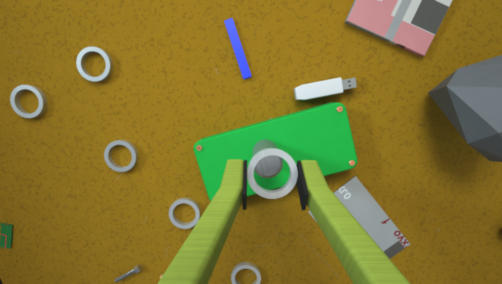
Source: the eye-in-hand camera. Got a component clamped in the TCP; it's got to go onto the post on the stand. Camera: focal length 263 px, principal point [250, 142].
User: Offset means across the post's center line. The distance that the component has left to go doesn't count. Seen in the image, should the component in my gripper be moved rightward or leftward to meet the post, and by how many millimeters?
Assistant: Leftward, 1.2 mm
